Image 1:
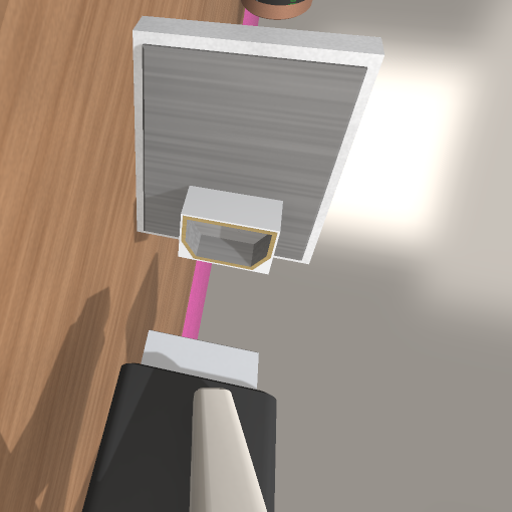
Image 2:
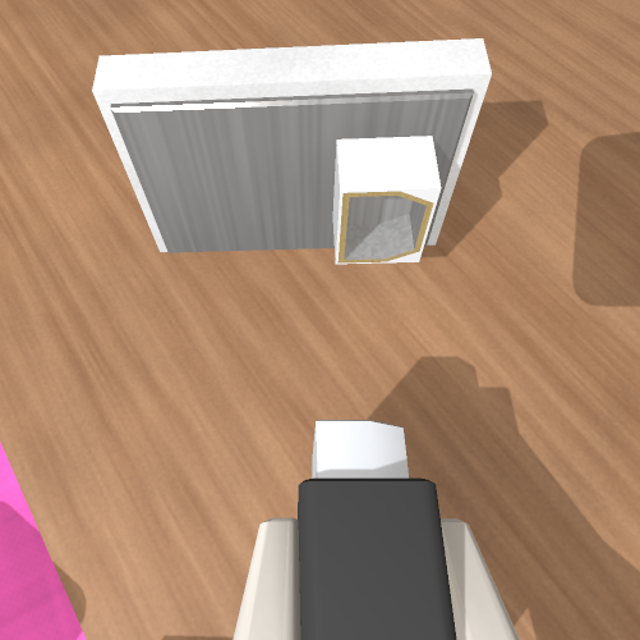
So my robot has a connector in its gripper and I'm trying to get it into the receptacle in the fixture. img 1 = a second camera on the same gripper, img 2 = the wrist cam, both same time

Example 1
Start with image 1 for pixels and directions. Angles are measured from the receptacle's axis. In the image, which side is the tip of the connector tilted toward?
Left
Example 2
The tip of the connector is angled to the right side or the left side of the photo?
It is angled to the left side.
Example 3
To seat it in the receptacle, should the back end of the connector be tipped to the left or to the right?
left
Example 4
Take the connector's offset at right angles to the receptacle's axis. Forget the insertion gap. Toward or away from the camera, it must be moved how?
Away from the camera
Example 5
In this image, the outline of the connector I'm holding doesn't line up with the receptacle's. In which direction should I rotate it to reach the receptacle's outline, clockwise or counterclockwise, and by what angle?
Counterclockwise, 2°.
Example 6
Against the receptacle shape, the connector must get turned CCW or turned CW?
CCW
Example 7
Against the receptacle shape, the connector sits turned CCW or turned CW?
CW
